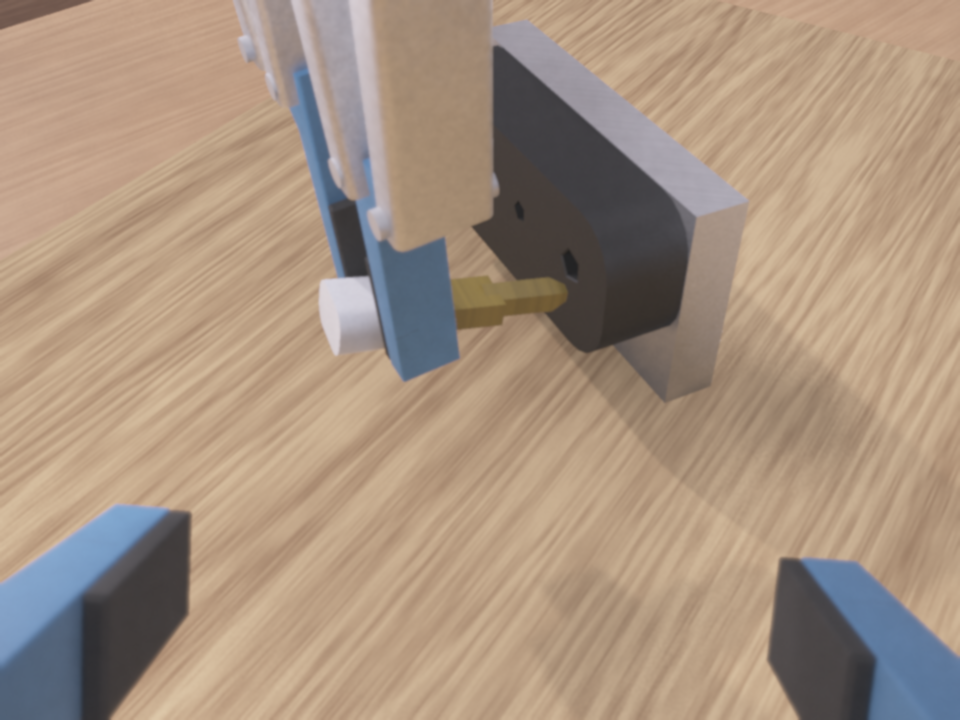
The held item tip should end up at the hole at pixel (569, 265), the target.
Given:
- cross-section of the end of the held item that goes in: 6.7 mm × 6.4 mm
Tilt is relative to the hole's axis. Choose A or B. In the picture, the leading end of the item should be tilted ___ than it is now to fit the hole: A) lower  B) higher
B

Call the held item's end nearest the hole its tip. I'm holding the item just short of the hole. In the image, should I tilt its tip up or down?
Up

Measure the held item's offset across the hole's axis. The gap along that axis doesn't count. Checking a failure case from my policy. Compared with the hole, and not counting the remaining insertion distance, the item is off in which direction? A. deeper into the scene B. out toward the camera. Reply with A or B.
B

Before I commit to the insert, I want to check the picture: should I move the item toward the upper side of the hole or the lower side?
Move it toward the upper side in the picture.

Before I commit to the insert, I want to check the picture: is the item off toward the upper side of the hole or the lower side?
It's off toward the lower side in the picture.
